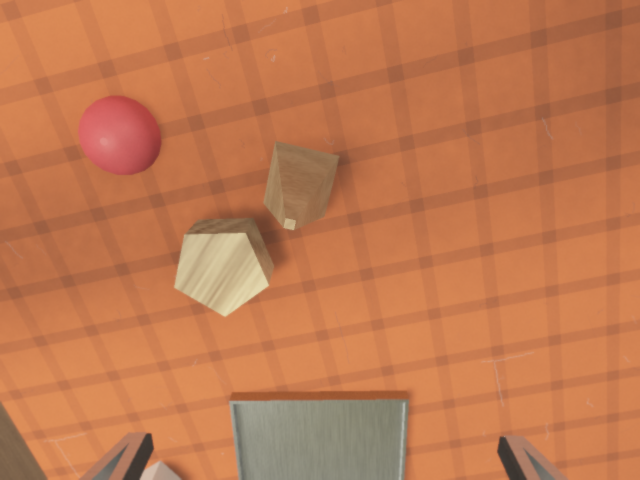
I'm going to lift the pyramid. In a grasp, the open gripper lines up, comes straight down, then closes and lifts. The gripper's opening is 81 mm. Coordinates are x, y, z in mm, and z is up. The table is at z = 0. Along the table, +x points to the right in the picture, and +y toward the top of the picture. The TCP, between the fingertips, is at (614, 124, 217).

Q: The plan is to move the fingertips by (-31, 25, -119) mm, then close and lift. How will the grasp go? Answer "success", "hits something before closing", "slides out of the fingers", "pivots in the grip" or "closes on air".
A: closes on air
